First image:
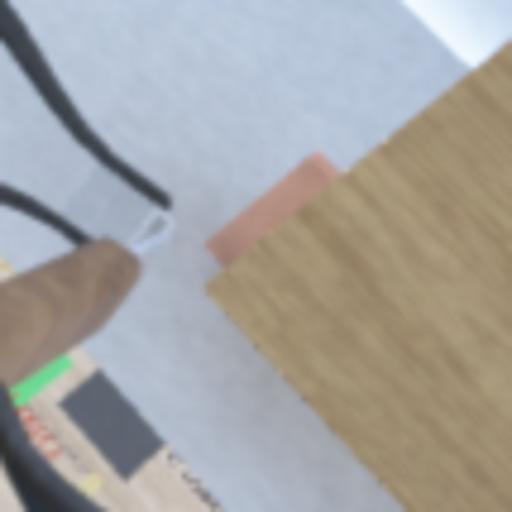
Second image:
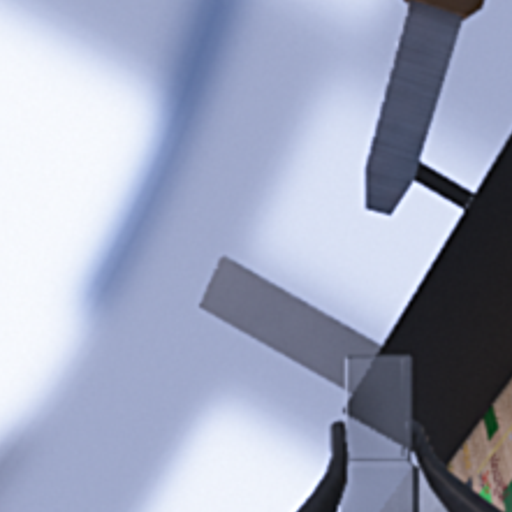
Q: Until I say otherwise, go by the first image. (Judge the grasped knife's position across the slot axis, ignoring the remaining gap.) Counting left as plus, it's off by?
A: 6 mm
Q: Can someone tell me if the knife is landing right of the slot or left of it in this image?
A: It's landing left of it.
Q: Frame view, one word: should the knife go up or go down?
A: down
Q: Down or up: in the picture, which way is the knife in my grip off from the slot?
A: up
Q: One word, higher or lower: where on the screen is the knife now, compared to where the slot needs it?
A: higher
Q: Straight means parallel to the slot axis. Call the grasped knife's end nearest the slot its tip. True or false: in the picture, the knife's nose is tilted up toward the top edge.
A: False
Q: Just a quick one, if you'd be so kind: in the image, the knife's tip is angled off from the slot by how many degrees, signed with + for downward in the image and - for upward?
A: +3°
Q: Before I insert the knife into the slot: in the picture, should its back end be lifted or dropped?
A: Dropped
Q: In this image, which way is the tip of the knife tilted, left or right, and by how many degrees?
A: Right, 31 degrees
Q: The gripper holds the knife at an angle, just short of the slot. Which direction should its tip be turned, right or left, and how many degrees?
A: Left, 31 degrees
